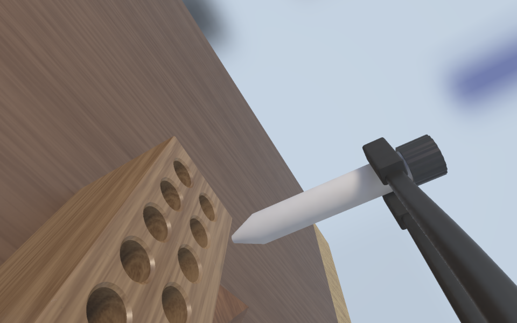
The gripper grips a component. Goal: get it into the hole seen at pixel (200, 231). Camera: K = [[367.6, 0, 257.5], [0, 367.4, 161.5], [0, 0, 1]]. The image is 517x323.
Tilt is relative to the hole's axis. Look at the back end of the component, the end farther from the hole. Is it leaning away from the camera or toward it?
Away
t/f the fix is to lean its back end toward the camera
true
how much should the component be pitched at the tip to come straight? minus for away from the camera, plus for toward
-3°
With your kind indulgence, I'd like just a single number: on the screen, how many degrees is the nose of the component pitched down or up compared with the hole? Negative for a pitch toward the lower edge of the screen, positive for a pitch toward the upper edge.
+2°
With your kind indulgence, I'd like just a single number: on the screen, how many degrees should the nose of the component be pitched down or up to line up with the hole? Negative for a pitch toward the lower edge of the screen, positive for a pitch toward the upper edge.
-2°
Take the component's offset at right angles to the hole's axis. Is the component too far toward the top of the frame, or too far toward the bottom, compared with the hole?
Too far toward the bottom
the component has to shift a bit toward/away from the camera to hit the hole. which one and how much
away, 6.8 mm
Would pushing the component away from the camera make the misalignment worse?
No
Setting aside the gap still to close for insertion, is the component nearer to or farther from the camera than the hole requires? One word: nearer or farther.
nearer
